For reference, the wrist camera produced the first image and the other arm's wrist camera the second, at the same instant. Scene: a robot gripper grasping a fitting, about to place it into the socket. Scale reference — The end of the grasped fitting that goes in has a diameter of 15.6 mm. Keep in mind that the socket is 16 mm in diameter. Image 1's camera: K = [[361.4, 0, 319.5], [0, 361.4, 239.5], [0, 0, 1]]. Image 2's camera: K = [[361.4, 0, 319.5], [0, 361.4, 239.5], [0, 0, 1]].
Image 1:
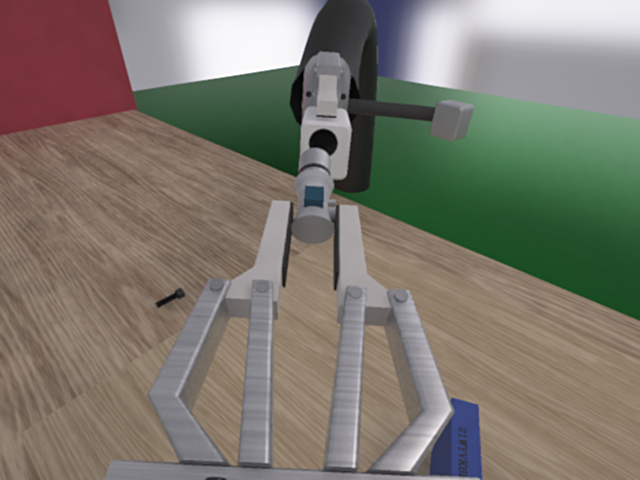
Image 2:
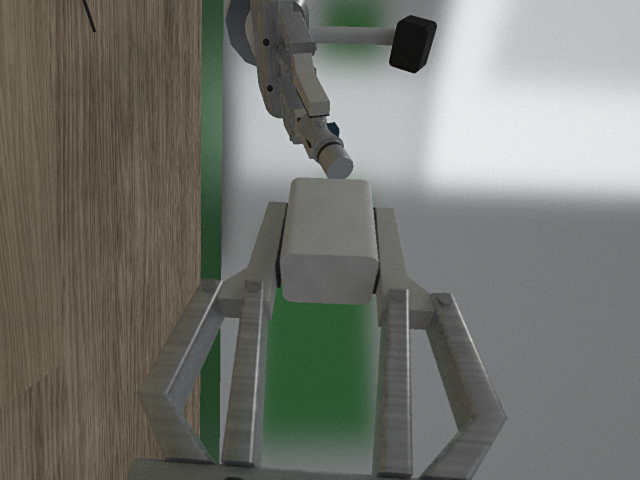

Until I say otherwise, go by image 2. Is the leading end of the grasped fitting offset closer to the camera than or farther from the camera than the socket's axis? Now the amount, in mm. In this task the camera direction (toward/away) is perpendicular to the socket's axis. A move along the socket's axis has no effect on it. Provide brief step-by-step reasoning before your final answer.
Image 2: tip at (340, 169), socket at (340, 204)
Image 1: tip at (314, 160), socket at (323, 143)
Let g be the gap along the axis, d the offset away from image 2's camera, and s the offset to the right in image 2
s ≈ -0.1 mm
In image 2 it looks 18.0 mm out along the axis: 0.65 g - 0.76 d = 18.0
In image 1 it looks -3.9 mm across the axis (right is positive): -0.99 d + 0.12 s = -3.9
Solving: g = 32.3 mm, d = 3.9 mm
Answer: farther, 3.9 mm

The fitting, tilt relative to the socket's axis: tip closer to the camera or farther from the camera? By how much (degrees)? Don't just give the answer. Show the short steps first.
Tip at (340, 169)
30 mm back along its center line: (321, 139)
If it were straight, that would be at (340, 139)
The difference has a component of 2.1 px closer to the camera
At about 1.55 px/mm, that's 2.1 / 1.55 = 1.4 mm
Its back end leans asin(1.4 / 30) = 3° that way, so its tip points farther from the camera
Answer: farther, 3 deg

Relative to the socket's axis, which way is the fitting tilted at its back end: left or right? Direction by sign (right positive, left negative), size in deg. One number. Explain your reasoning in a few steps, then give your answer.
Tip at (340, 169)
30 mm back along its center line: (321, 139)
If it were straight, that would be at (340, 139)
The difference has a component of 18.5 px left
At about 1.74 px/mm, that's 18.5 / 1.74 = 10.6 mm
Its back end leans asin(10.6 / 30) = 21° that way, so its tip points right
Answer: -21

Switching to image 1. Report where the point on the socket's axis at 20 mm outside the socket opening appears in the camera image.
(323, 153)

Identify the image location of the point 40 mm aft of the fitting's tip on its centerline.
(312, 219)

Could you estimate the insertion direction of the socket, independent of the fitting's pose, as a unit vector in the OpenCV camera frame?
[0.01, -0.50, 0.86]

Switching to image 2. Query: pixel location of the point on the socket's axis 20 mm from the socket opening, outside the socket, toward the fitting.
(340, 177)

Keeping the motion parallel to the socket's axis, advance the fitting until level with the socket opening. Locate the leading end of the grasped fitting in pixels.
(340, 211)

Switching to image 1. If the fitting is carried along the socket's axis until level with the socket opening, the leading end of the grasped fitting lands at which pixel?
(316, 142)
